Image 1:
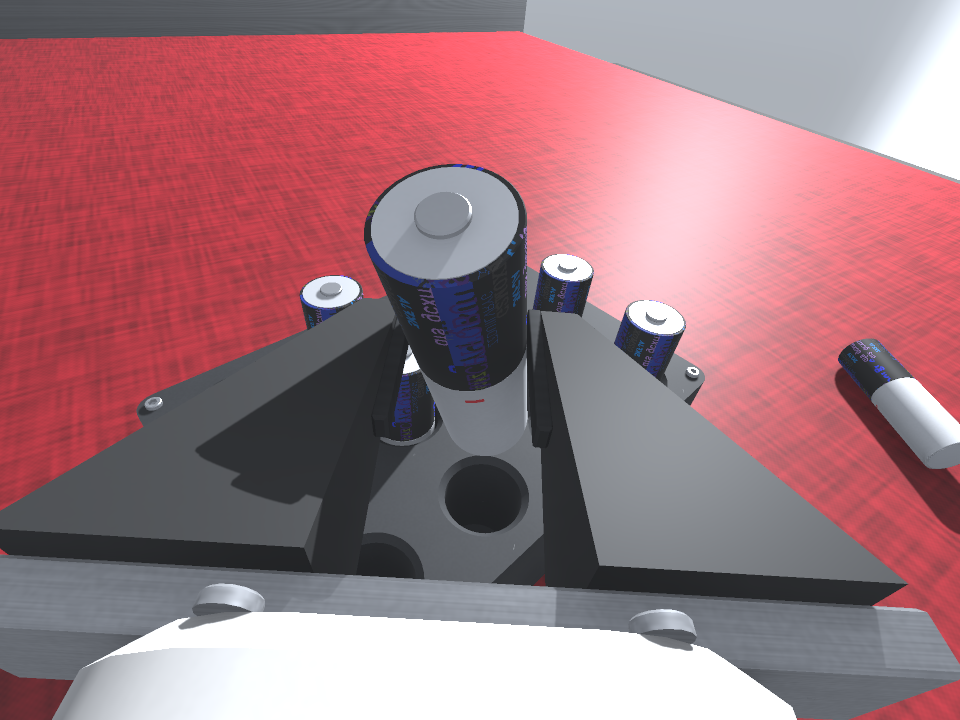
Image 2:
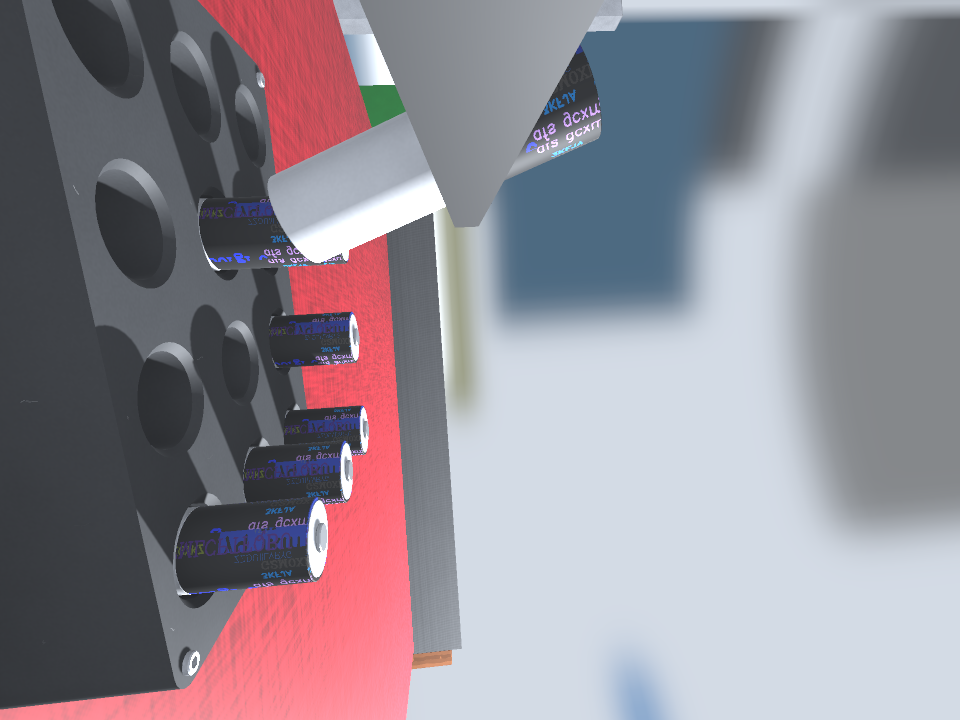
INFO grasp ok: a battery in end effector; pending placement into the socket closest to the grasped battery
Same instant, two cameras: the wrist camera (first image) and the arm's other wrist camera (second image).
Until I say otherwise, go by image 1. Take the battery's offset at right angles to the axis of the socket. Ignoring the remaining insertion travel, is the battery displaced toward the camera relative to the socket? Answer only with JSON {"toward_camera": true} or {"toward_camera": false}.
{"toward_camera": false}
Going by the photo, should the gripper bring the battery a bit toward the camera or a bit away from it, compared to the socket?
A bit toward the camera, 2 mm.
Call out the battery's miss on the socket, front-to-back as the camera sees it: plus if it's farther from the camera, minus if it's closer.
+2 mm
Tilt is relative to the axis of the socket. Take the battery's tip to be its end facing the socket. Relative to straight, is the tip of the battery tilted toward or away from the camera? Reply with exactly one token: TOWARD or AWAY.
AWAY
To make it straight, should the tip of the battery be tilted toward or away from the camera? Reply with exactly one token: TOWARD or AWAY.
TOWARD
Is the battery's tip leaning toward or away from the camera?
It's leaning away from the camera.
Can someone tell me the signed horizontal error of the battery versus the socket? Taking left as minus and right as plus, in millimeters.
-2 mm
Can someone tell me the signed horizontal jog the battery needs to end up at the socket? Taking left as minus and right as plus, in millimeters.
+2 mm
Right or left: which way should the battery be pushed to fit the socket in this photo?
It should be pushed to the right.
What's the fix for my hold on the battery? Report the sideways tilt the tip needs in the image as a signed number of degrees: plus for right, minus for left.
-7°
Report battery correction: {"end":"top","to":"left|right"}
{"end":"top","to":"right"}
